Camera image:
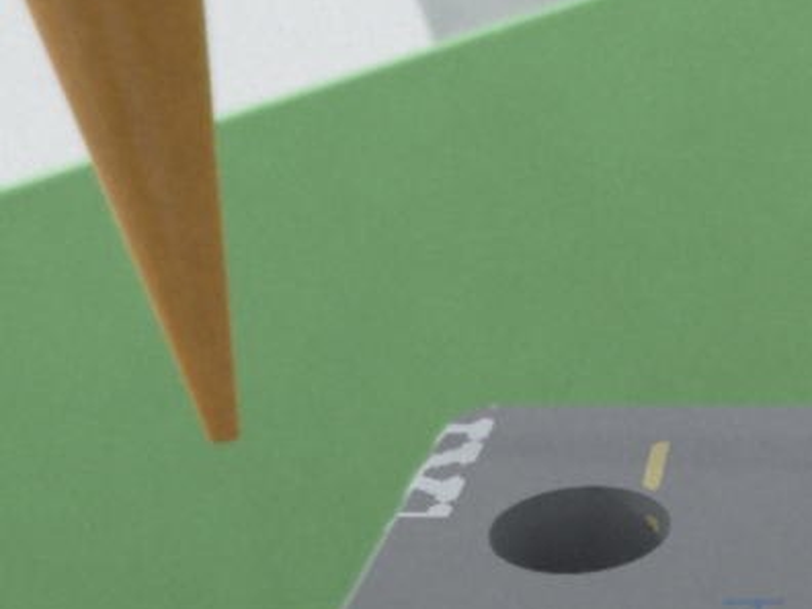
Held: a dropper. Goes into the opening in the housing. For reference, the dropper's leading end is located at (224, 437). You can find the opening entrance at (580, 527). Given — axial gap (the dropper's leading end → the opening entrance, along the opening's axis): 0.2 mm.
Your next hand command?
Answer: Shift the dropper 22.4 mm to the right and 22.6 mm toward the viewer. Then slide it straight in.
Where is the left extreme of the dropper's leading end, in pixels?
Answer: (209, 439)
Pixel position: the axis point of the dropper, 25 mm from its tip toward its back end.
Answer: (138, 85)
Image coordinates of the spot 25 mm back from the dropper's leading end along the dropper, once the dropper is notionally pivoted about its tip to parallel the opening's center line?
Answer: (133, 87)
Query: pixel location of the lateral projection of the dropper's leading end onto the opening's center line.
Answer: (580, 525)
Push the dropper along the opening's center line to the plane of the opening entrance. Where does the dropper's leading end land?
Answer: (225, 439)
